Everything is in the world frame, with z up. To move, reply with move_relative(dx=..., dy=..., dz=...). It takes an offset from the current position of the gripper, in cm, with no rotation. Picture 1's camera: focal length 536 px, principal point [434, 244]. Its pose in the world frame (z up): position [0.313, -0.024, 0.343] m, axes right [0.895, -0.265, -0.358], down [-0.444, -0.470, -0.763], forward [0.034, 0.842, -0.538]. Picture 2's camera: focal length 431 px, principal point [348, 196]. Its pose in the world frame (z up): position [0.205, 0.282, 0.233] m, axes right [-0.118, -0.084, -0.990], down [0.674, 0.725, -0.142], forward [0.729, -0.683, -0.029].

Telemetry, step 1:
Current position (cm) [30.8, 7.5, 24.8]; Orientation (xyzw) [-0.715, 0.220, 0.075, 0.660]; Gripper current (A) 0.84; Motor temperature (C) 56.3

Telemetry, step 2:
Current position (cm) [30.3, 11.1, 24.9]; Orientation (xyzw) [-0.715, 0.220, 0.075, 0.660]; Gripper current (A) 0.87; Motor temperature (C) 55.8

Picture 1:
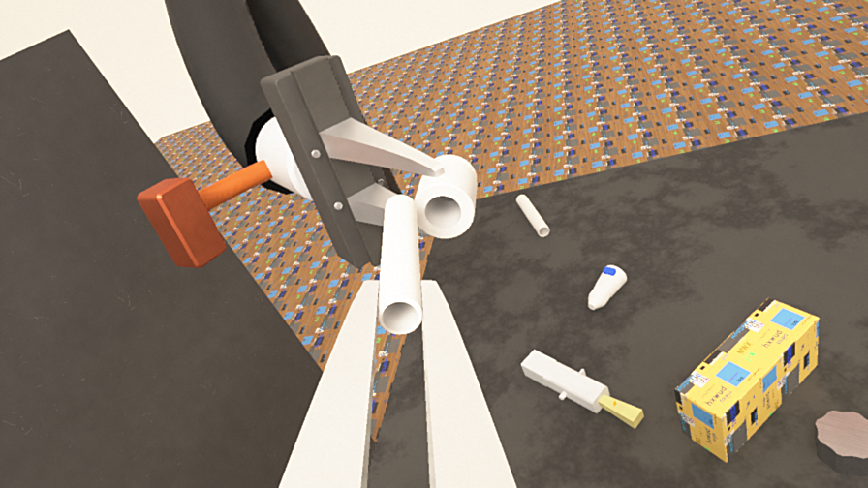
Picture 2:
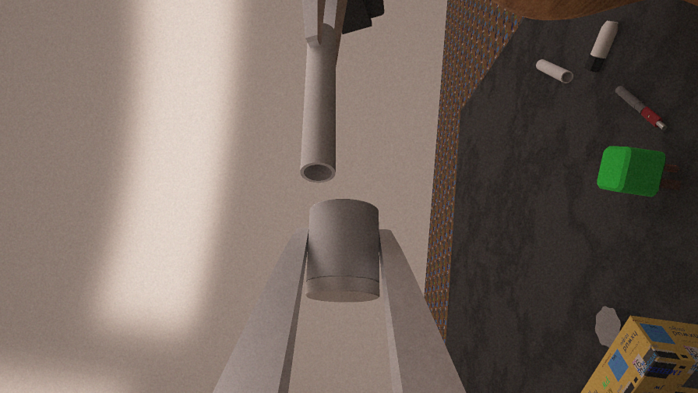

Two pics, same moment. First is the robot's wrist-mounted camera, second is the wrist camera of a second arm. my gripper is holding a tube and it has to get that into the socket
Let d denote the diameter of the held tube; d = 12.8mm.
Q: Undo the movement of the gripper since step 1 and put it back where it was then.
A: move_relative(dx=0.5, dy=-3.6, dz=-0.1)

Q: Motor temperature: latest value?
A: 55.8 C

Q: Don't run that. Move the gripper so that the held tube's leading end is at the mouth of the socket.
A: move_relative(dx=1.6, dy=0.3, dz=-1.2)

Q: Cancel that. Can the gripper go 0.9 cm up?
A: move_relative(dx=0.0, dy=0.0, dz=0.9)
